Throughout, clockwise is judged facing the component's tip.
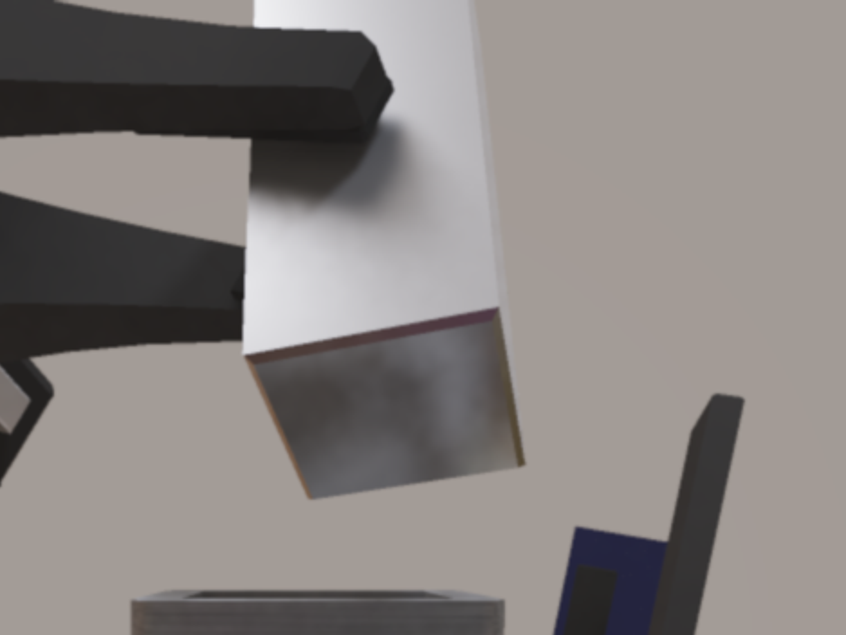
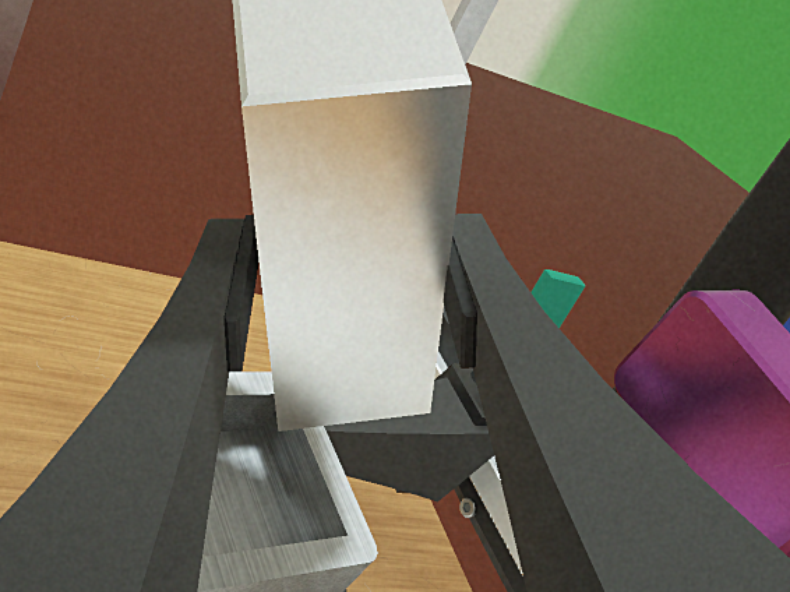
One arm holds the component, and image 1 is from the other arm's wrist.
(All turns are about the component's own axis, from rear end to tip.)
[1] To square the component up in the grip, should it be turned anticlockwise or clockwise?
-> anticlockwise

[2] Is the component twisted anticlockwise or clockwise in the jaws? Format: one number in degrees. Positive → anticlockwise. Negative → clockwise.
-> -6
